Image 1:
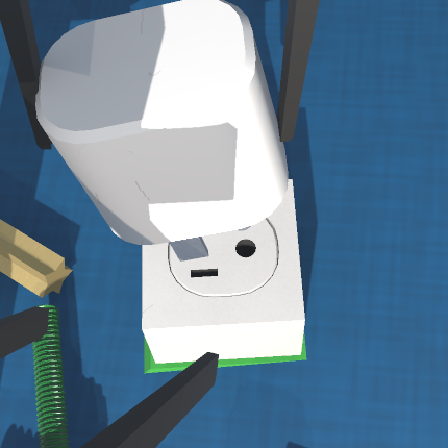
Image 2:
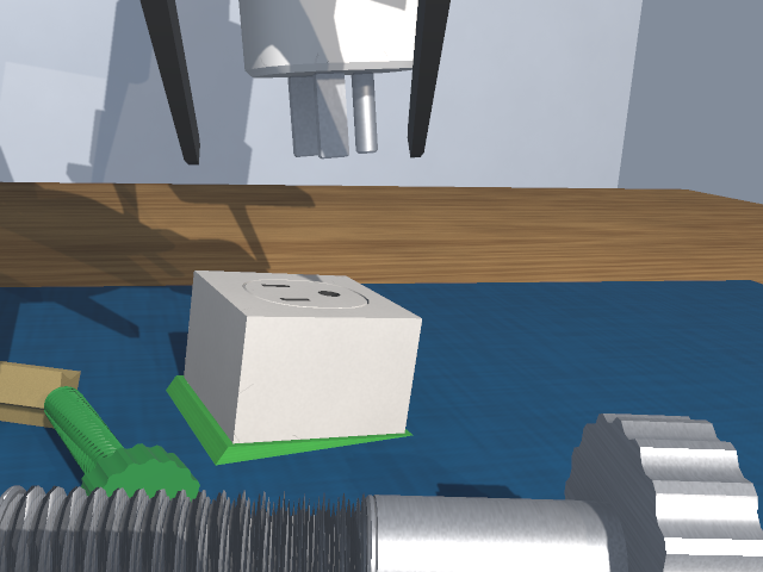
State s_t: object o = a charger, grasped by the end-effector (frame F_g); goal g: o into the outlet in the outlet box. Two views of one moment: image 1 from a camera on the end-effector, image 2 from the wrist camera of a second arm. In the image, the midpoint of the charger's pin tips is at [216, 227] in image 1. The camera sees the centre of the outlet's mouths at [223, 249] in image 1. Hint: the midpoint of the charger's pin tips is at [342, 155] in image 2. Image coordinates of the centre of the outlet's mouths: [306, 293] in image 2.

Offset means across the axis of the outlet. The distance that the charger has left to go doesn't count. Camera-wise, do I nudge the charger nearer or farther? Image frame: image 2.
farther
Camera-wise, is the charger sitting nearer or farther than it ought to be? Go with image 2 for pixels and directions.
nearer
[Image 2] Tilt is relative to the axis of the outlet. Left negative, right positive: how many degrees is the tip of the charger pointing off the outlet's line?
11°
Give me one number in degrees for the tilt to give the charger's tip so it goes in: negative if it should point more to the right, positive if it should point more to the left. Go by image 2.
+11°
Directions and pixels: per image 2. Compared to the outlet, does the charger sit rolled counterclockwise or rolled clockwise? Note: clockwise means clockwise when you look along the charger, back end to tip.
Counterclockwise
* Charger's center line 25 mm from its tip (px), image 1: [185, 159]
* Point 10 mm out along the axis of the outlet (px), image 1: [221, 231]
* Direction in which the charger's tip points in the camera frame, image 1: [0.21, 0.48, 0.85]
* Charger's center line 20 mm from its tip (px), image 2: [336, 58]
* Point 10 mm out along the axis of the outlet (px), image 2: [311, 251]
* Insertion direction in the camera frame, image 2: [-0.14, 0.97, 0.20]
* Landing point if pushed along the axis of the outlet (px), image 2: [323, 305]
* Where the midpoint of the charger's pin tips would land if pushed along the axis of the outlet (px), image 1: [223, 288]
